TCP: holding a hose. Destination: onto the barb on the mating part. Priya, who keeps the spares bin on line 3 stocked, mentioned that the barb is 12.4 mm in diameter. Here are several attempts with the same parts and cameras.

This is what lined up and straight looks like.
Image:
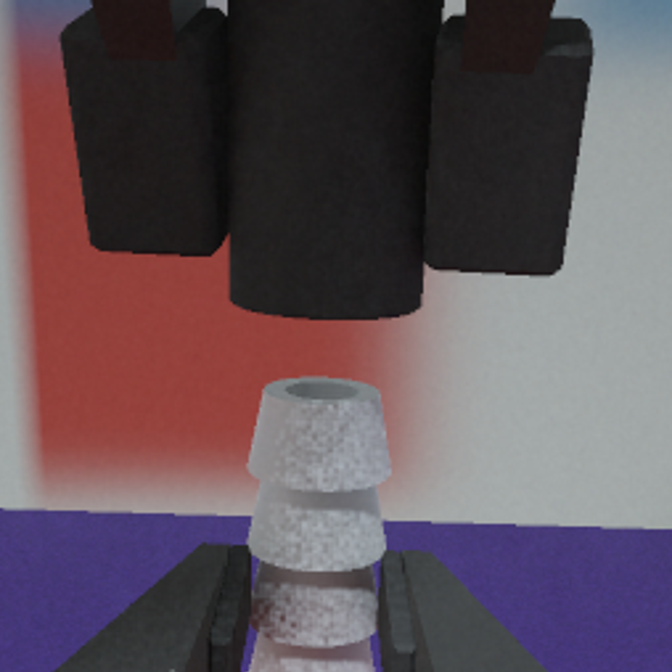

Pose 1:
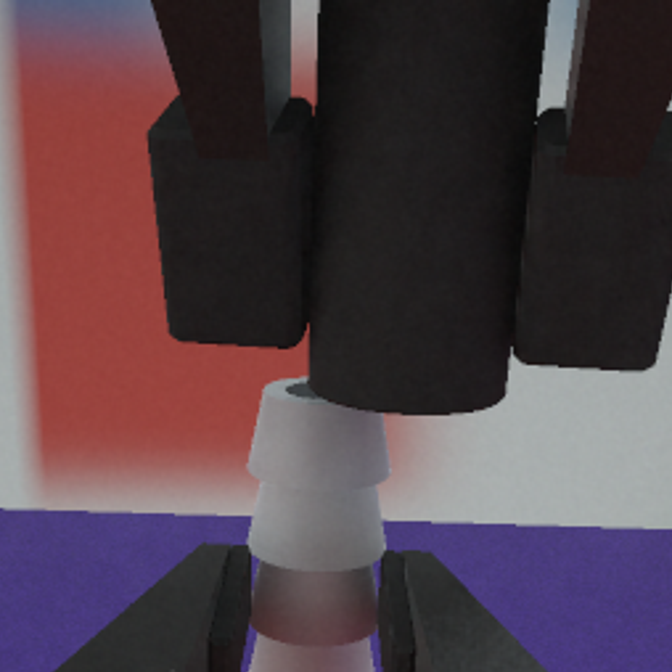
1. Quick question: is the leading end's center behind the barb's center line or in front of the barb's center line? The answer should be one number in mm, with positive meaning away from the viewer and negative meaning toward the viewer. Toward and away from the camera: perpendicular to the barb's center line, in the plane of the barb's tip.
-4.7

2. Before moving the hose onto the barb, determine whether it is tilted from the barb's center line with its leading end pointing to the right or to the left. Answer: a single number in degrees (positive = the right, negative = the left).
0
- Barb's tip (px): [322, 390]
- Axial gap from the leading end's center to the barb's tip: 1.4 mm

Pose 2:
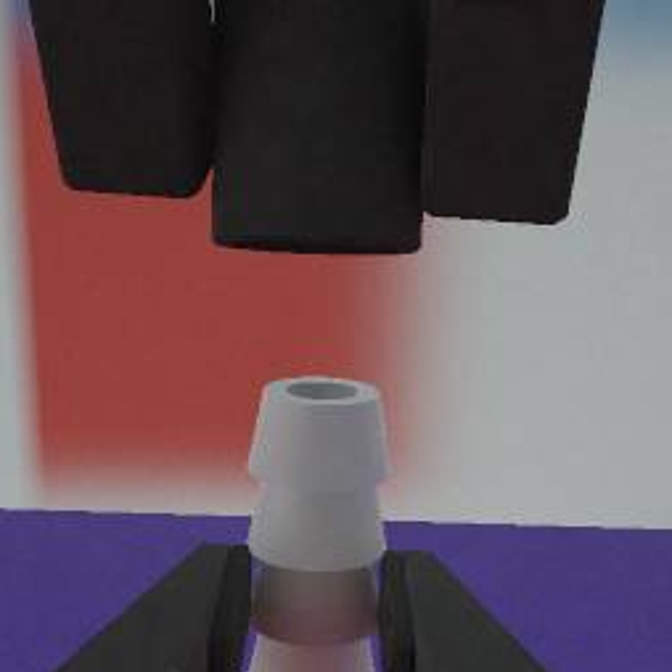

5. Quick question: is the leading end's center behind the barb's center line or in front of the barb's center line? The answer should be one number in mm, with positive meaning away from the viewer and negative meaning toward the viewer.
-4.9

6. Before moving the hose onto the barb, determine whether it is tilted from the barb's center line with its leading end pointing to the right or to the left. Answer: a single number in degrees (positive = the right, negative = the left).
0
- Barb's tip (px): [322, 390]
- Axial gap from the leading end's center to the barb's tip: 11.8 mm

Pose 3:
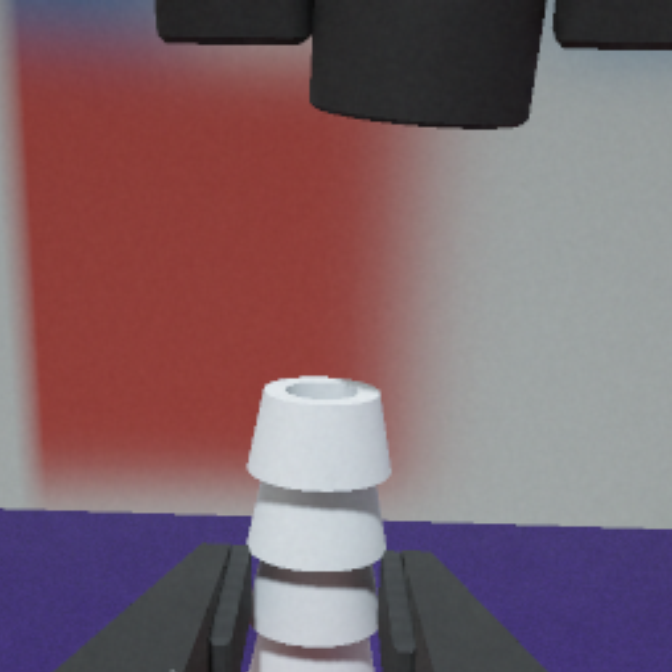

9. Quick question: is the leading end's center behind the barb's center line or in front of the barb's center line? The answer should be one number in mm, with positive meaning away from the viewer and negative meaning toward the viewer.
-4.4

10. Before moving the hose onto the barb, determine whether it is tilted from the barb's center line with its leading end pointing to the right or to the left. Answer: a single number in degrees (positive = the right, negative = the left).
-2
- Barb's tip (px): [322, 390]
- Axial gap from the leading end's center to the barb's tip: 21.1 mm
